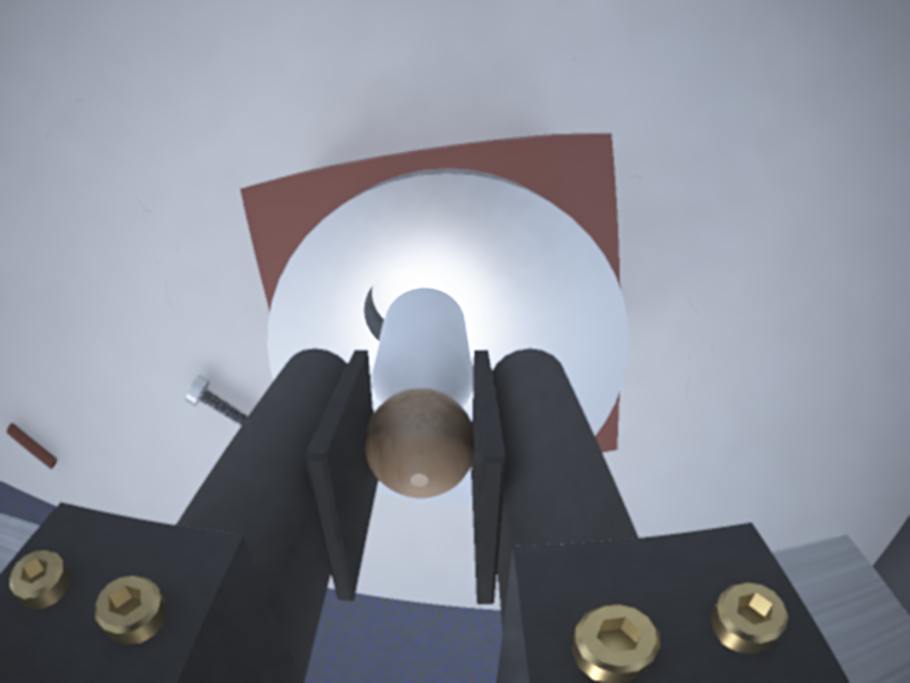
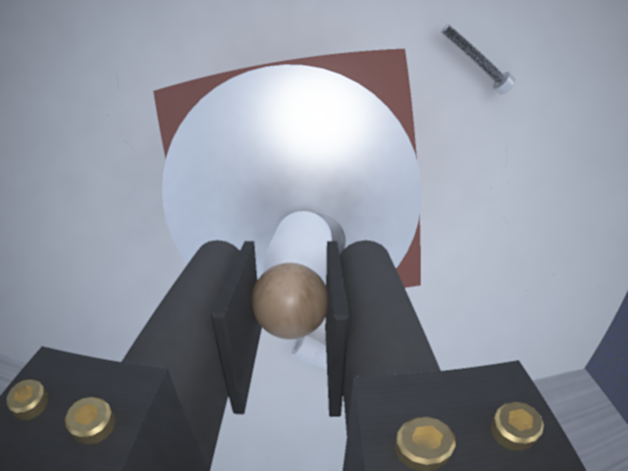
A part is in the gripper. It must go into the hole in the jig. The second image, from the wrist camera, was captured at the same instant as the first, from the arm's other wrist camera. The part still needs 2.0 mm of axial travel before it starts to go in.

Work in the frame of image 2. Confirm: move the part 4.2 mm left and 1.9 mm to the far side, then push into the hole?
Not yet. That move goes the wrong way. Tilt the part's rear end 2° to the far side, pivoting on its leading end. Shift the part 4.2 mm right and 1.9 mm to the far side. Then guide it straight in.
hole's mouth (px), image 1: (407, 312)
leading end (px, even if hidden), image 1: (425, 324)
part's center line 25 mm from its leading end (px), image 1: (422, 381)
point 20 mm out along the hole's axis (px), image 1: (399, 348)
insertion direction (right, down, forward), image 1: [-0.01, -0.40, 0.92]
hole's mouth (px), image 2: (316, 241)
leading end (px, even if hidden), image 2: (303, 237)
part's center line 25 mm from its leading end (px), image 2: (297, 267)
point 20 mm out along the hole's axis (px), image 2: (315, 267)
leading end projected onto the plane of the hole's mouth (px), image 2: (303, 235)
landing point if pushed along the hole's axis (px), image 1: (425, 321)
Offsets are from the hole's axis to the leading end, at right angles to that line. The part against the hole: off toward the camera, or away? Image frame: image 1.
away
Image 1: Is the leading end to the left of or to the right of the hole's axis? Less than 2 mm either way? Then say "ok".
right
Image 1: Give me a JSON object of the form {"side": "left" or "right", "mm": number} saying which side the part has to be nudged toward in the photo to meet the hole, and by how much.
{"side": "left", "mm": 4.4}
